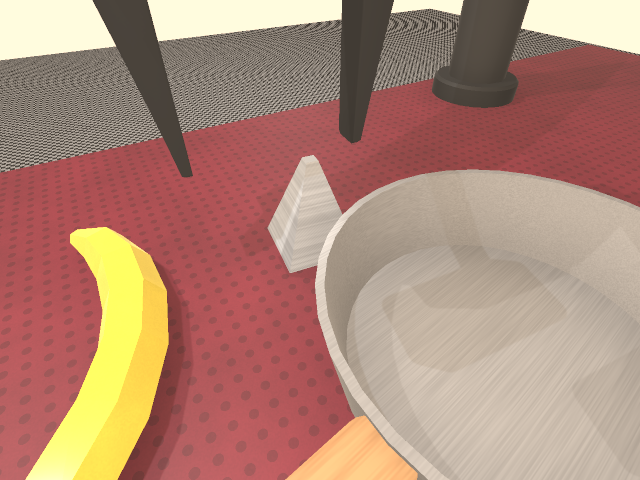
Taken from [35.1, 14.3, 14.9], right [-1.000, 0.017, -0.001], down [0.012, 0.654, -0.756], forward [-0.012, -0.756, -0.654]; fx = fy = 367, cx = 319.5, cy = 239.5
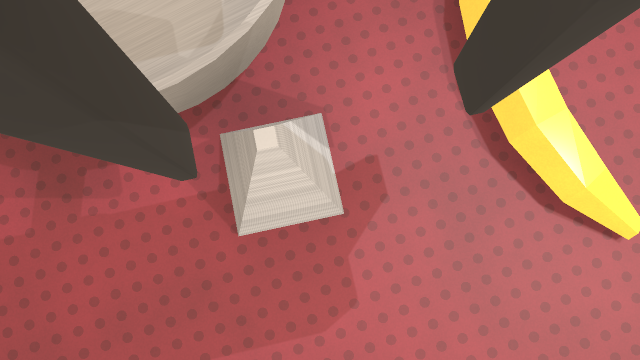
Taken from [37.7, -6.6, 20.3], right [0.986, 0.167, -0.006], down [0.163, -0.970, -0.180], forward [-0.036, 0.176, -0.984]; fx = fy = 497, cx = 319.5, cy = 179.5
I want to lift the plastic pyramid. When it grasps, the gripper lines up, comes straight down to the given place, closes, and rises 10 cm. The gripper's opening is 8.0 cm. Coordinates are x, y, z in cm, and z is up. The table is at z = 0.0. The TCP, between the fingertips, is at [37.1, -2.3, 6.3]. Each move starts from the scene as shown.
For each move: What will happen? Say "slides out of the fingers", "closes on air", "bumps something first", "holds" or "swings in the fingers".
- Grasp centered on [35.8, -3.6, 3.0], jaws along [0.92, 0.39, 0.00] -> holds
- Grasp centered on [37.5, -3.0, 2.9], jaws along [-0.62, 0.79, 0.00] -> slides out of the fingers
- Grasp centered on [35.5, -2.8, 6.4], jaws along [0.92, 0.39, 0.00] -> closes on air
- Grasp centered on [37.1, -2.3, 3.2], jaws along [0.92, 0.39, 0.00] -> holds
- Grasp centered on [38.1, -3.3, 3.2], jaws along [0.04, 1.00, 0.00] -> closes on air
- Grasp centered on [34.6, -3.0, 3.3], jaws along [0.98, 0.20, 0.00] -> holds
